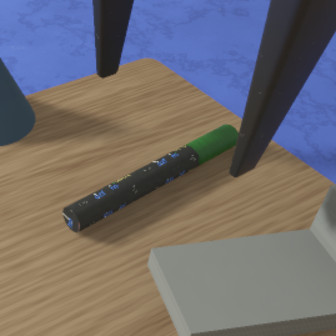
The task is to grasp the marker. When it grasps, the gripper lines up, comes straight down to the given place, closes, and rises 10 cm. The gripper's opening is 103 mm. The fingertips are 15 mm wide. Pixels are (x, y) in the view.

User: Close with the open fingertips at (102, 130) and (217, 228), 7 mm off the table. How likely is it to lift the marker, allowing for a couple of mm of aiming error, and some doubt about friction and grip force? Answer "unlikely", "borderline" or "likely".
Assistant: likely
